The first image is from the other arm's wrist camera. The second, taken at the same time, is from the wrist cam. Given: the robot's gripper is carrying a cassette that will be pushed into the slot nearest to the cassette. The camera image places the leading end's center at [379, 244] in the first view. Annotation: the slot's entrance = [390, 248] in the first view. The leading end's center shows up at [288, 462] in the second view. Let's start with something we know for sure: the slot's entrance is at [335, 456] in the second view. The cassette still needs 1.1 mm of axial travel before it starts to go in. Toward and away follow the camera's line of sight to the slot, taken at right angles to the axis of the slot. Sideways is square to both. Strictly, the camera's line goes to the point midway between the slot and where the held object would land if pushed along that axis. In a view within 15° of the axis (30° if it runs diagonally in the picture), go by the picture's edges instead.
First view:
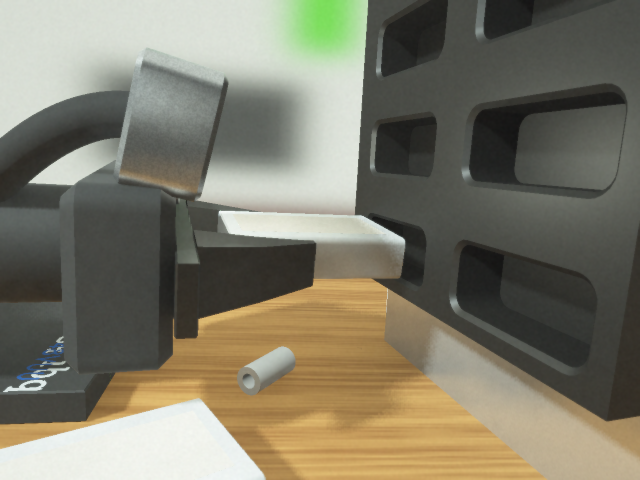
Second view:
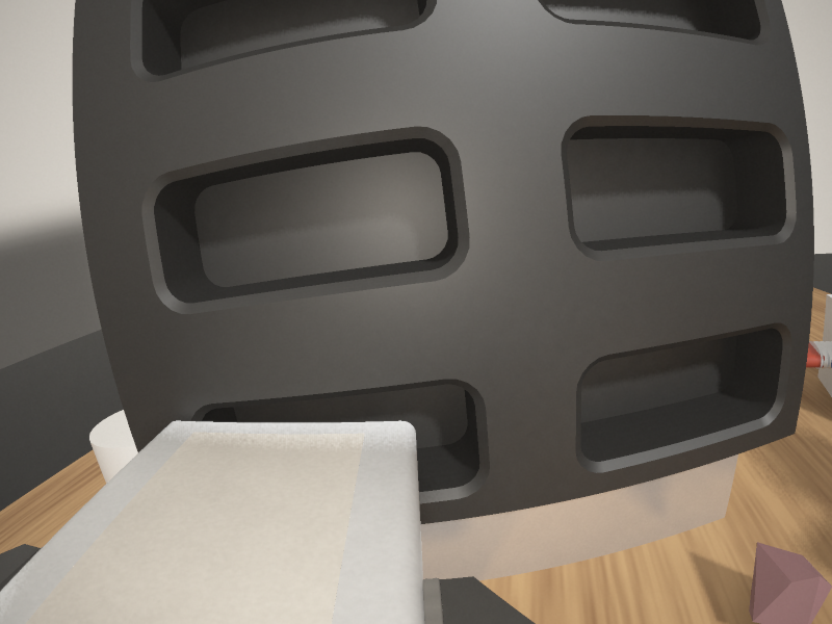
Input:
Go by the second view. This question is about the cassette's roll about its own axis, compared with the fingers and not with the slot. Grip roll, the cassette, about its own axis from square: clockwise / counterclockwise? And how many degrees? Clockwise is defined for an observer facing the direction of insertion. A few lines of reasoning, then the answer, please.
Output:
Across its leading end, its midline runs from [178, 457] to [413, 460]
Square in the fingers, that would run from [179, 461] to [413, 456]
So it's rolled about 2° clockwise
=> 2 degrees clockwise

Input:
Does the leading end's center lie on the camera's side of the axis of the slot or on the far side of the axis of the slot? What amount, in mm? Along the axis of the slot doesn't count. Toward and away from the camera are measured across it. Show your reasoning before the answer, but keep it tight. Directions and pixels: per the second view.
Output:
The second view: leading end at [288, 462], slot at [335, 456]
The first view: leading end at [379, 244], slot at [390, 248]
Let g be the gap along the axis, d the offset away from the second view's camera, and s the offset to the right in the second view
s ≈ -7.7 mm
In the second view it looks 3.5 mm out along the axis: 0.52 g + 0.85 d + 0.08 s = 3.5
In the first view it looks 4.8 mm out along the axis: 0.89 g + 0.29 d - 0.35 s = 4.8
Solving: g = 1.0 mm, d = 4.2 mm
=> 4.2 mm to the far side

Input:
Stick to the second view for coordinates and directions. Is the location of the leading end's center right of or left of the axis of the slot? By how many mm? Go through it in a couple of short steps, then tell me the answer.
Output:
Leading end at [288, 462], slot at [335, 456]
Gap along the axis ≈ 1.1 mm
Pushed straight in, it lands at [289, 459]
Its miss has a component of 42.5 px left
Scale that way ≈ 5.52 px/mm
Offset = 42.5 / 5.52 = 7.7 mm
=> 7.7 mm left

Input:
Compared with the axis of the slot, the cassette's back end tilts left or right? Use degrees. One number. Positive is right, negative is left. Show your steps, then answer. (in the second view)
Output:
Leading end at [288, 462]
30 mm back along its center line: [238, 572]
If it were straight, that would be at [241, 576]
The difference has a component of 3.5 px left
At about 7.86 px/mm, that's 3.5 / 7.86 = 0.4 mm
Its back end leans asin(0.4 / 30) = 1° that way, so its leading end points right
=> -1

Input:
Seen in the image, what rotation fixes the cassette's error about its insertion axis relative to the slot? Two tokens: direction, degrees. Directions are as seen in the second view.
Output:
anticlockwise 5

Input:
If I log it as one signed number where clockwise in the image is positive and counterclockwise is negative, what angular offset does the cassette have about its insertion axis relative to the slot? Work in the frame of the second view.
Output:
5°

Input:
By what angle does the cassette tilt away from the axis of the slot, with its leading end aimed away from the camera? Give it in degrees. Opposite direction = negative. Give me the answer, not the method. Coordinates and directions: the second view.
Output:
+1
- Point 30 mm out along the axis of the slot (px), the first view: [322, 248]
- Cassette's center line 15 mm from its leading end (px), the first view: [347, 243]
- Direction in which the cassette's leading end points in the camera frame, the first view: [0.95, 0.02, 0.31]
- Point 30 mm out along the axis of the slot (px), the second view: [307, 571]
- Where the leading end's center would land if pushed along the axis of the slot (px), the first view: [381, 244]
